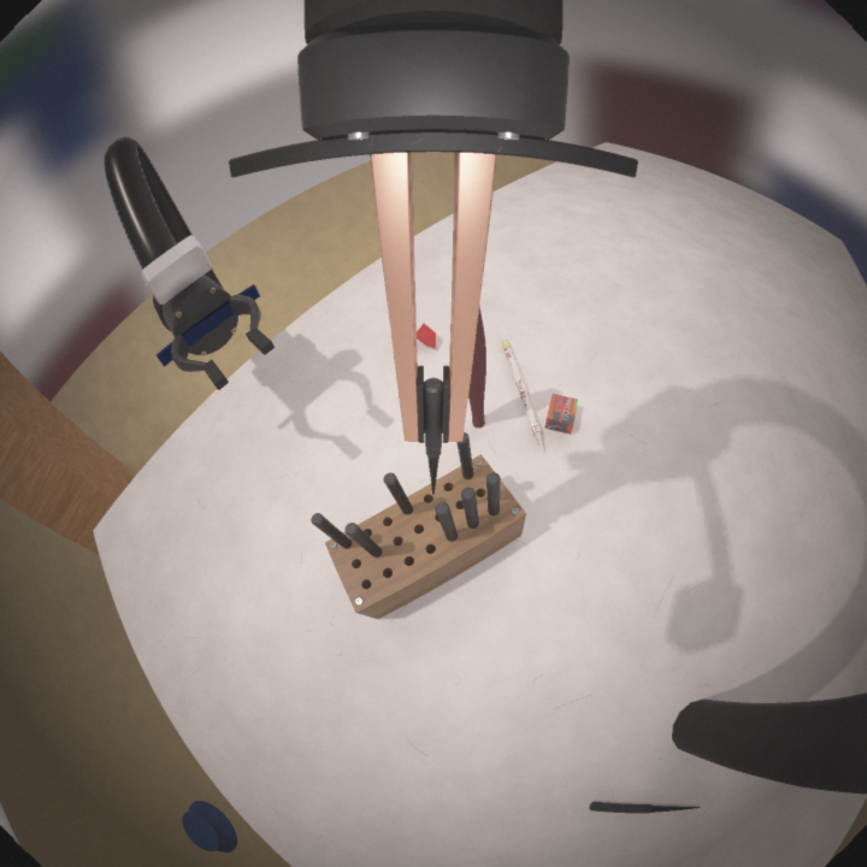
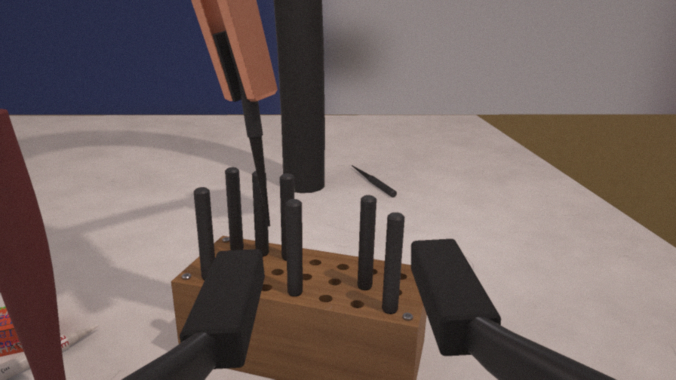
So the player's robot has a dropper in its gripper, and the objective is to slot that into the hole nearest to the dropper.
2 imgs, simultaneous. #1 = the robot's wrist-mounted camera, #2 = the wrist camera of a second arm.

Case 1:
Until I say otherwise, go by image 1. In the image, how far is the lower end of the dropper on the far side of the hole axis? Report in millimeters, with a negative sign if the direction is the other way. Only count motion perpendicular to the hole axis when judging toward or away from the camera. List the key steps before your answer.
Image 1: lower end at [433, 493], hole at [439, 517]
Image 2: lower end at [269, 226], hole at [277, 272]
Let g be the gap along the axis, d the offset away from image 1's camera, and s the offset to the right in image 1
s ≈ 1.4 mm
In image 1 it looks 14.2 mm out along the axis: 0.37 g + 0.93 d - 0.01 s = 14.2
In image 2 it looks 22.6 mm out along the axis: 0.86 g - 0.43 d + 0.28 s = 22.6
Solving: g = 27.9 mm, d = 4.2 mm
Answer: +4.2
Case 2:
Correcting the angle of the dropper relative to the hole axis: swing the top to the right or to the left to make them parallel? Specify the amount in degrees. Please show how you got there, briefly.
Lower end at [433, 493]
50 mm back along its center line: [433, 446]
If it were straight, that would be at [417, 449]
The difference has a component of 16.2 px to the right
At about 2.16 px/mm, that's 16.2 / 2.16 = 7.5 mm
Its top leans asin(7.5 / 50) = 9° that way, so its lower end points to the left
Answer: left, 9°
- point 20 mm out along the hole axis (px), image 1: [435, 505]
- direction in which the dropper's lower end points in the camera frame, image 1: [0.00, 0.57, 0.82]
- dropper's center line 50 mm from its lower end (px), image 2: [253, 126]
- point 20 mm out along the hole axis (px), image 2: [276, 237]
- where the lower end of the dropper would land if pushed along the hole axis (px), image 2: [270, 275]
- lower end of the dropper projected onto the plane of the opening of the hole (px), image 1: [439, 510]
